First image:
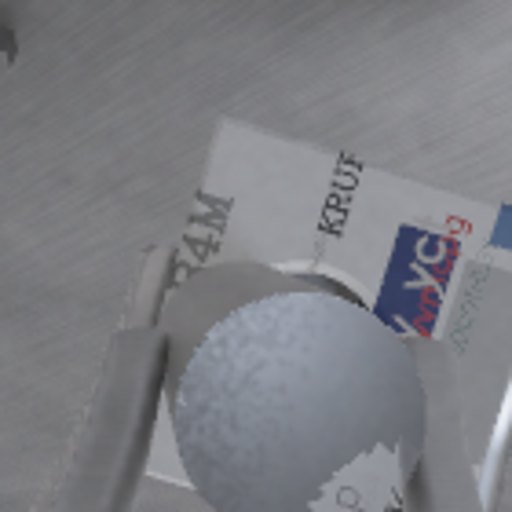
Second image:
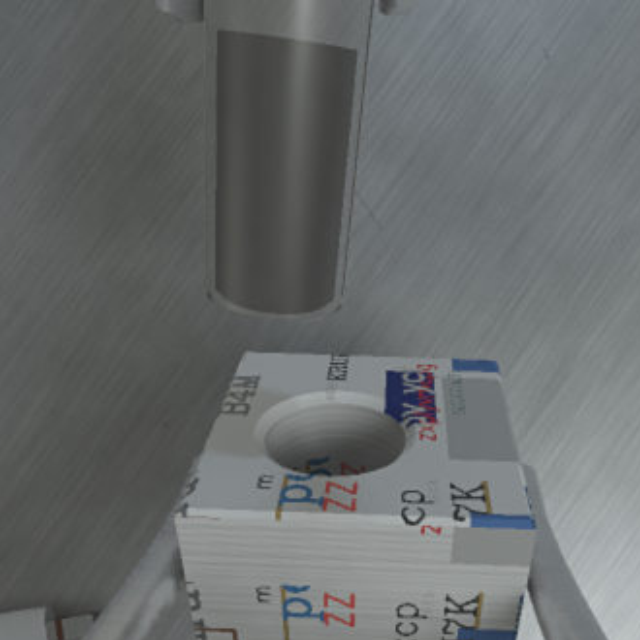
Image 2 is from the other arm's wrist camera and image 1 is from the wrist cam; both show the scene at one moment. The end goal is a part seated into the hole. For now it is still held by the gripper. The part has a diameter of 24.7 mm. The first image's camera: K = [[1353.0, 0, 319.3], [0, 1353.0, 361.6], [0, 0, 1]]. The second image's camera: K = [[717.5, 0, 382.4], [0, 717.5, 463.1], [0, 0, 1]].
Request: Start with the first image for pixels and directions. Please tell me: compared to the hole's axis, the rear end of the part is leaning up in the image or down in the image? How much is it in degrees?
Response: 1 degree up
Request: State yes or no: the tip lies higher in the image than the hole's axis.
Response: Yes
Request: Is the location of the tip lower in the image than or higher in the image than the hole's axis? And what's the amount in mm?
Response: 5 mm higher
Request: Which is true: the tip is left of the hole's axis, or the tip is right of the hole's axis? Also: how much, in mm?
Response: 10 mm left
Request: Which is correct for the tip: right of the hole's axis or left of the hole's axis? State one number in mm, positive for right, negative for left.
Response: -10
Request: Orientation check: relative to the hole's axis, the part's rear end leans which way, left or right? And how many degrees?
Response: 7 degrees right
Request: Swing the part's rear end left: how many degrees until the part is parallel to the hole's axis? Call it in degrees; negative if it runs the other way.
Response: 7
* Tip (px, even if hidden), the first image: (238, 343)
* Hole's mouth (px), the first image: (300, 355)
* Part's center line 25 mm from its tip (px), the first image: (255, 362)
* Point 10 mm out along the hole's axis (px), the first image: (301, 363)
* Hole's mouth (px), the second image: (335, 429)
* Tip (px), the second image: (275, 299)
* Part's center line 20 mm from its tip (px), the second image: (281, 182)
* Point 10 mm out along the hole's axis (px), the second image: (334, 384)
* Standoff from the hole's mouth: 26 mm
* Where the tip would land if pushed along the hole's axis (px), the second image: (282, 422)
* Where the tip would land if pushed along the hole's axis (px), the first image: (243, 324)
